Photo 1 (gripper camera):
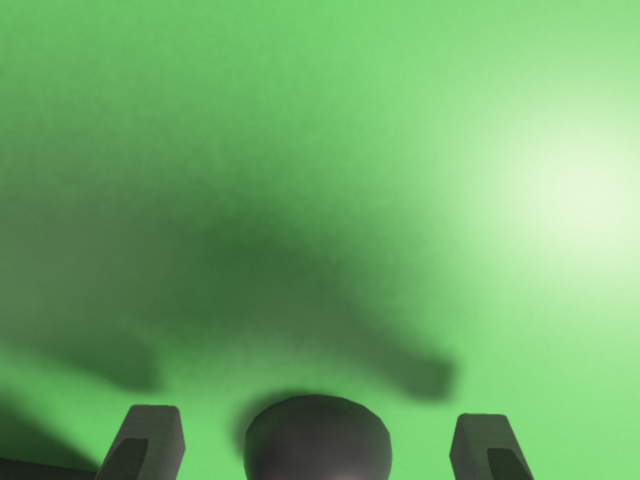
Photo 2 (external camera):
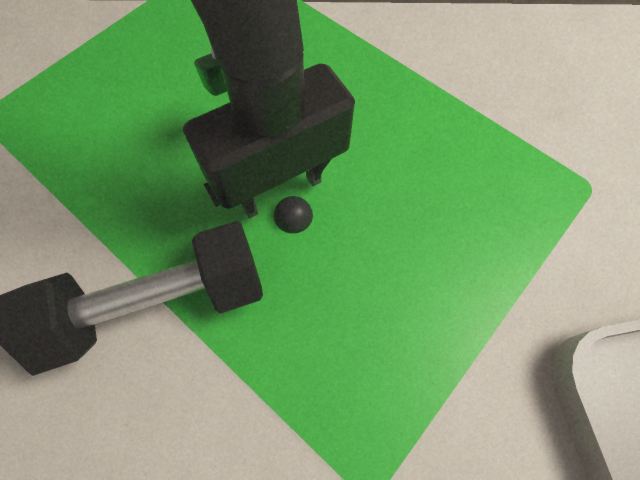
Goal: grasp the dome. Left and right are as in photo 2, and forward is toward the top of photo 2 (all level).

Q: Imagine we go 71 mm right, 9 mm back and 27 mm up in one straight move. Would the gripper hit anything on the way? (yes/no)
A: no
